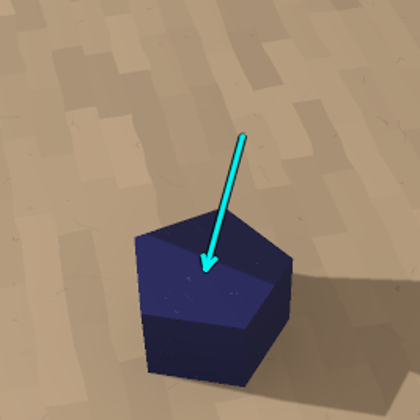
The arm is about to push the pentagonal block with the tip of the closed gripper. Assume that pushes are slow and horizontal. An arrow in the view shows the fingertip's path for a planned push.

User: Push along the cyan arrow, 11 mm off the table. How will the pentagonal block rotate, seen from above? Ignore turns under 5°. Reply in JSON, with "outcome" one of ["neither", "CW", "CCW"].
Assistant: {"outcome": "neither"}
